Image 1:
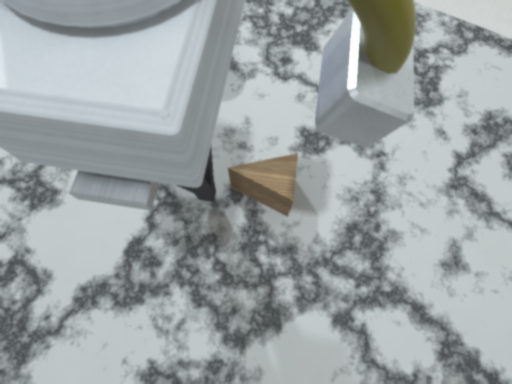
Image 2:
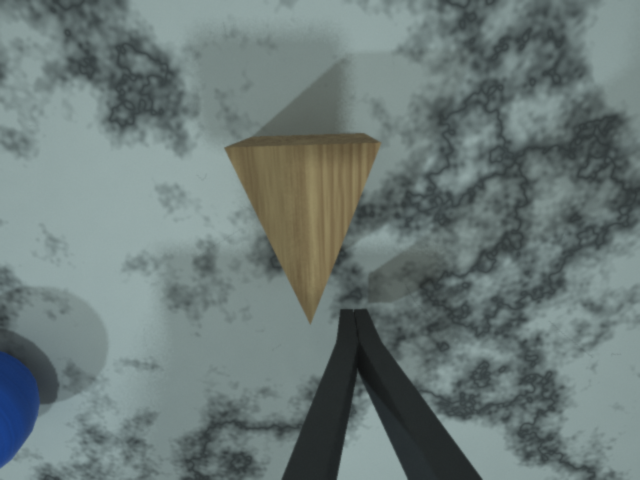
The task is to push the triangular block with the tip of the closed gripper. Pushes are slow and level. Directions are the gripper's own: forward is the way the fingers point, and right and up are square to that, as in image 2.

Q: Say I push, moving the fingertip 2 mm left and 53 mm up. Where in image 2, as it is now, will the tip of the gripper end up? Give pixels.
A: (351, 161)

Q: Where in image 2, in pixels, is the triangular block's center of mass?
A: (307, 195)

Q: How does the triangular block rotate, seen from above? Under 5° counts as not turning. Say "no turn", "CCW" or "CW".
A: CCW
